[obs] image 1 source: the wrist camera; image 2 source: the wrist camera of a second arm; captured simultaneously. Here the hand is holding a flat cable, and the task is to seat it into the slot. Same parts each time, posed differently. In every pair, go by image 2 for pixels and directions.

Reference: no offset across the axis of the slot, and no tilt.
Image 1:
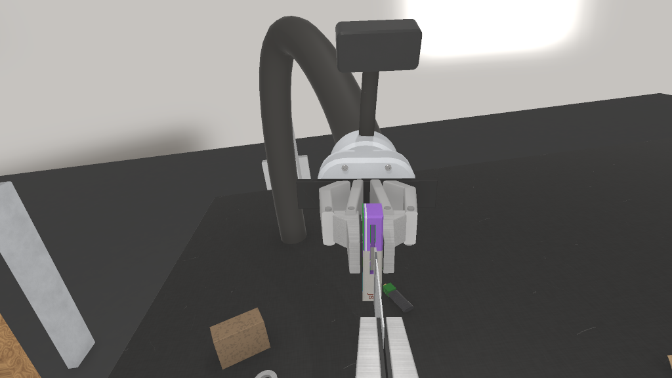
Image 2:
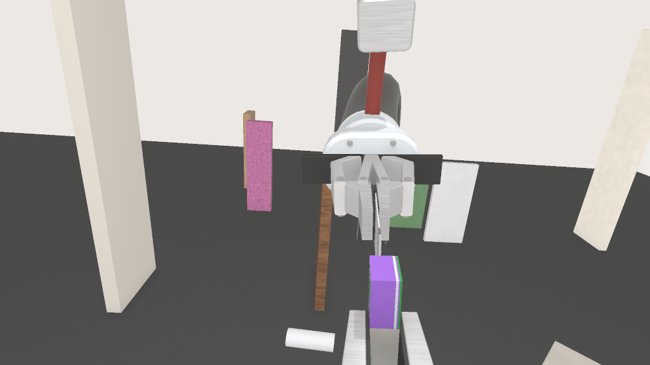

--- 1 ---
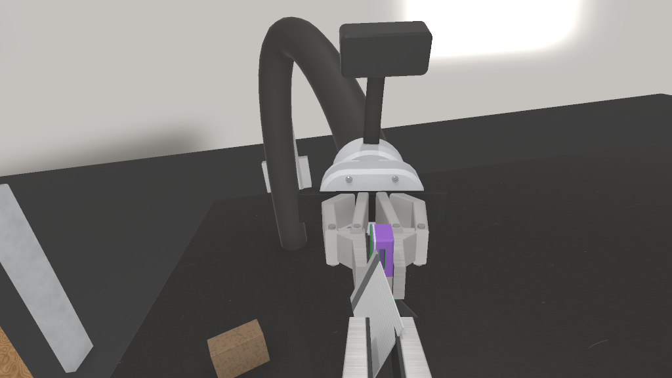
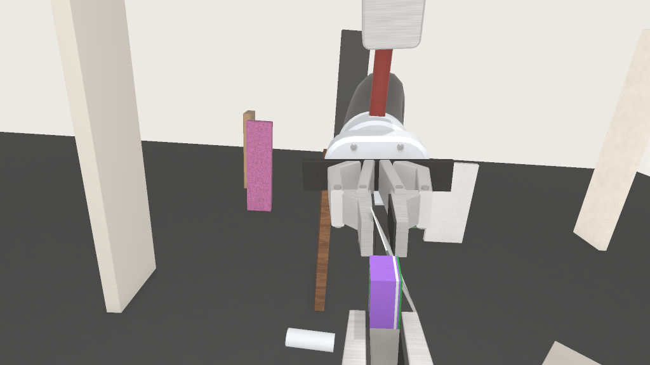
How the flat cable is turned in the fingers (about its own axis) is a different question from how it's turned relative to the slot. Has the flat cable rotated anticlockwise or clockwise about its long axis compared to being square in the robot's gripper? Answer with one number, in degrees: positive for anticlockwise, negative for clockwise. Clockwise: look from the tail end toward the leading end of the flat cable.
-24

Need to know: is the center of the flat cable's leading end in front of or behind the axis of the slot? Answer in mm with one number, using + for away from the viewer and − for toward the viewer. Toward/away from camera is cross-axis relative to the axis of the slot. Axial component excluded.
-0.7

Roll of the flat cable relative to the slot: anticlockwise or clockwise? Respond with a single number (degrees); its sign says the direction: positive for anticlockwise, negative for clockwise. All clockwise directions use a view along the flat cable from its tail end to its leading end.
-24

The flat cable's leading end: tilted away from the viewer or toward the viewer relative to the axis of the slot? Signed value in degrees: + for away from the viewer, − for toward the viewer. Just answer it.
+1

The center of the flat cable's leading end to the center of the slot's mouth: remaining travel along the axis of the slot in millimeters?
1.0 mm

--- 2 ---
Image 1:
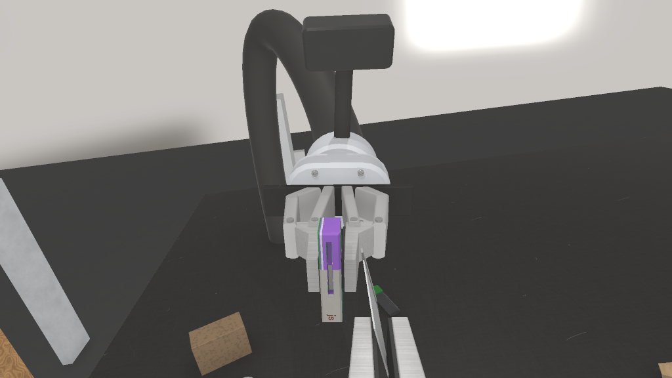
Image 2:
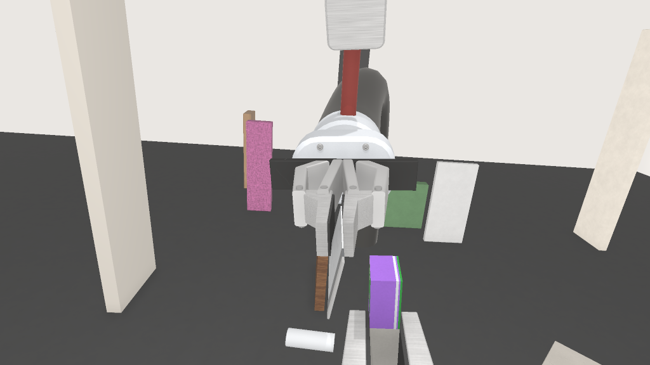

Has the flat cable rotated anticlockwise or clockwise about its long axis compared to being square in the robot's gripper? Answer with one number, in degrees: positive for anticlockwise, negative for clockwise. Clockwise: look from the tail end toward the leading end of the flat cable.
+13

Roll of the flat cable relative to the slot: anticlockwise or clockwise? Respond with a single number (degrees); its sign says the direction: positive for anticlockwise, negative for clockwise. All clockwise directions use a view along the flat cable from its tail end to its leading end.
+13

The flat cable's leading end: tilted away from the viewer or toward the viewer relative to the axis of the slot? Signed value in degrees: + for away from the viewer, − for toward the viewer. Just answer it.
+1

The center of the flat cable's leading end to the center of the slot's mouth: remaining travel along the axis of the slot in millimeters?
2.8 mm

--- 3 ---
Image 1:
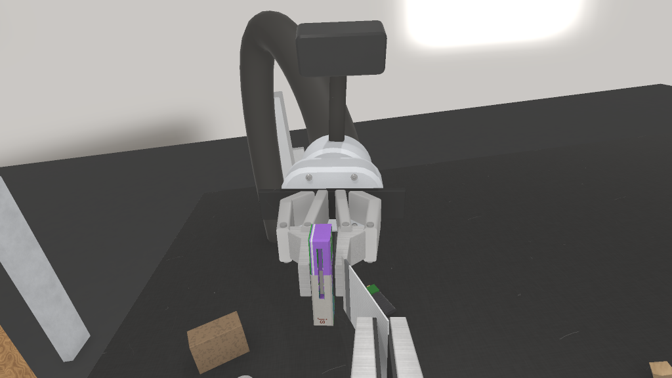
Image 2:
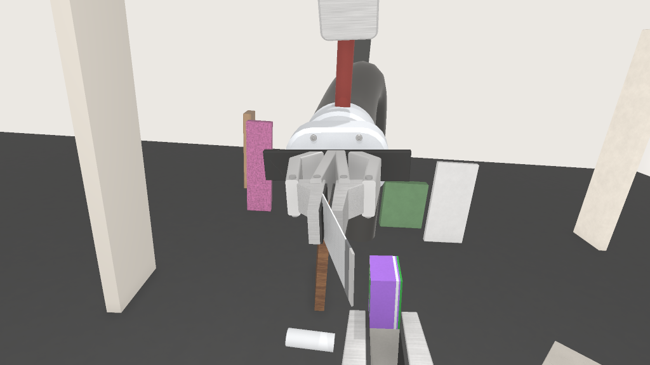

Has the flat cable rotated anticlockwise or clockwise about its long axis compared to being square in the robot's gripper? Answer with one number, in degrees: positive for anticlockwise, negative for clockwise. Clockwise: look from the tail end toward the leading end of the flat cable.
+1

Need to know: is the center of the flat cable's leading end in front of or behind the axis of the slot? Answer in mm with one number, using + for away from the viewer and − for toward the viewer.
-1.9

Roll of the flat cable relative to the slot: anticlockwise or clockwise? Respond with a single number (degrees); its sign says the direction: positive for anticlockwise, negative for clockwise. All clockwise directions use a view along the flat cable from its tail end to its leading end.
0

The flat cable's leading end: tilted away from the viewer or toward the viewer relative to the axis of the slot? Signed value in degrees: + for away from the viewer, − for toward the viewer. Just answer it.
+7

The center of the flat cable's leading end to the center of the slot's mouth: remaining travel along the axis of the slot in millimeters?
8.0 mm
